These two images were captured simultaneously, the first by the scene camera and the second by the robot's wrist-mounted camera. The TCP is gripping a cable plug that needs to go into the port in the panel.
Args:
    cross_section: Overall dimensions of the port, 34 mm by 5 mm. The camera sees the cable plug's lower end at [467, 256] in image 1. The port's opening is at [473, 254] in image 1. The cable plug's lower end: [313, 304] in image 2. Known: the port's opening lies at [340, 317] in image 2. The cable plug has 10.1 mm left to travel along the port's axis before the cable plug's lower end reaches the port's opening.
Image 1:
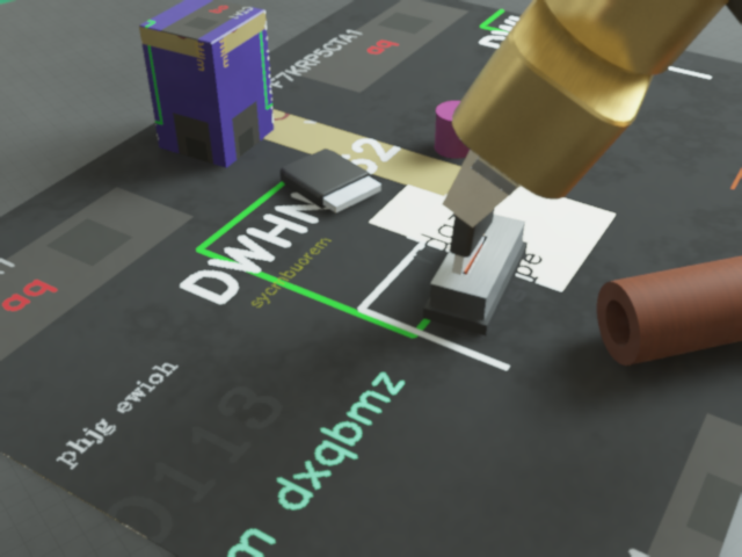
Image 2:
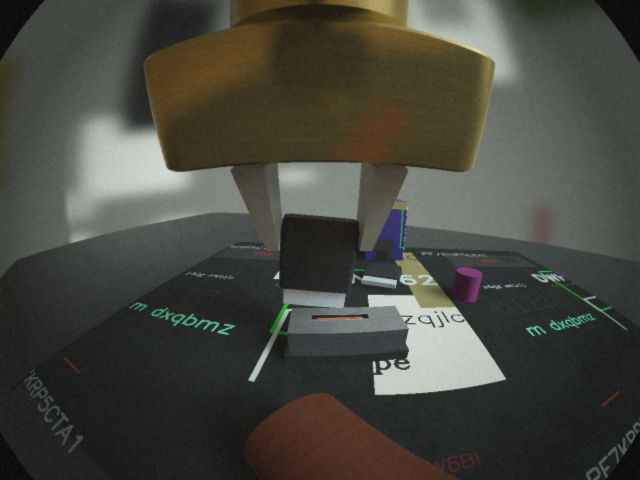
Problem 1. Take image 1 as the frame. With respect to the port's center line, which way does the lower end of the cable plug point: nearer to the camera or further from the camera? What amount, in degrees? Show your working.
Lower end at [467, 256]
10 mm back along its center line: [471, 238]
If it were straight, that would be at [469, 238]
The difference has a component of 0.9 px further from the camera
At about 1.27 px/mm, that's 0.9 / 1.27 = 0.7 mm
Its tail end leans asin(0.7 / 10) = 4° that way, so its lower end points nearer to the camera
Answer: nearer, 4°
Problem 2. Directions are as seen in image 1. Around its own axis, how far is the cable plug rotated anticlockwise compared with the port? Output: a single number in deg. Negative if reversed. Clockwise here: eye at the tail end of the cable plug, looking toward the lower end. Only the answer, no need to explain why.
-1
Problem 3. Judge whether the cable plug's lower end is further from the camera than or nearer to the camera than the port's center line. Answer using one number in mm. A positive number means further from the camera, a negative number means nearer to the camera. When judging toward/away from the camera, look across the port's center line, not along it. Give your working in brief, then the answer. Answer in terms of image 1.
Image 1: lower end at [467, 256], port at [473, 254]
Image 2: lower end at [313, 304], port at [340, 317]
Let g be the gap along the axis, d the offset away from image 1's camera, and s the offset to the right in image 1
s ≈ -2.3 mm
In image 1 it looks -1.2 mm out along the axis: 0.8 g + 0.6 d = -1.2
In image 2 it looks -15.4 mm across the axis (right is positive): 0.93 d + 0.37 s = -15.4
Solving: g = 10.2 mm, d = -15.6 mm
Answer: -15.6
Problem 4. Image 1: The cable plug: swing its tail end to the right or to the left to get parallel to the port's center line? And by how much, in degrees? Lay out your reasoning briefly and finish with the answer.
Lower end at [467, 256]
10 mm back along its center line: [471, 238]
If it were straight, that would be at [469, 238]
The difference has a component of 1.6 px to the right
At about 2.19 px/mm, that's 1.6 / 2.19 = 0.7 mm
Its tail end leans asin(0.7 / 10) = 4° that way, so its lower end points to the left
Answer: left, 4°
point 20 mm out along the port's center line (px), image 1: [475, 220]
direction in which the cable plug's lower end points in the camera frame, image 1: [-0.08, 0.82, 0.57]
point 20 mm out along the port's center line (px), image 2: [341, 286]
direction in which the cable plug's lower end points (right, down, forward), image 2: [-0.09, 0.95, 0.30]
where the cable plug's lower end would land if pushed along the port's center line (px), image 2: [313, 319]
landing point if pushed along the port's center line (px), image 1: [466, 273]
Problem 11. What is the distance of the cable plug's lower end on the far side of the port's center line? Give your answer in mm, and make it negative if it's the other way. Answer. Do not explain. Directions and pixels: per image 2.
-2.6
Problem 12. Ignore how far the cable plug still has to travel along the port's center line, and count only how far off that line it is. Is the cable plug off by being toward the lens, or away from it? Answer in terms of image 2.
Toward the lens, 2.6 mm.
